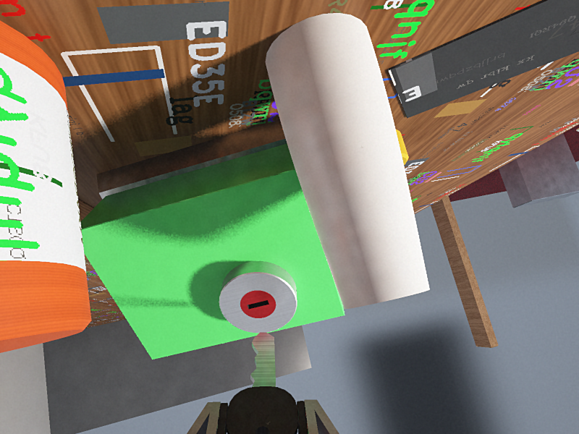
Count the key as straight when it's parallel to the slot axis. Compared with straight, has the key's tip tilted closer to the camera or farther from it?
Farther from the camera.
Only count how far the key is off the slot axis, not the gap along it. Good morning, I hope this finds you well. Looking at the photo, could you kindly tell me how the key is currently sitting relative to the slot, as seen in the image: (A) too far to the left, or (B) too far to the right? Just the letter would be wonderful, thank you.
B
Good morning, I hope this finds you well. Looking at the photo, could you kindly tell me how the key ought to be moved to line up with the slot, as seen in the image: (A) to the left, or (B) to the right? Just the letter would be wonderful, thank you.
A
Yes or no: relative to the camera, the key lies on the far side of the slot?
Yes
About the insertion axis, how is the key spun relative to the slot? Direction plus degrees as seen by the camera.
CW 18°
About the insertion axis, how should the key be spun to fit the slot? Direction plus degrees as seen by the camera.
CCW 18°
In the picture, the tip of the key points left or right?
left
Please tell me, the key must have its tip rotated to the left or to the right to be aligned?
To the right.
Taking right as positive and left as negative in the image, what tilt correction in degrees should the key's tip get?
2°
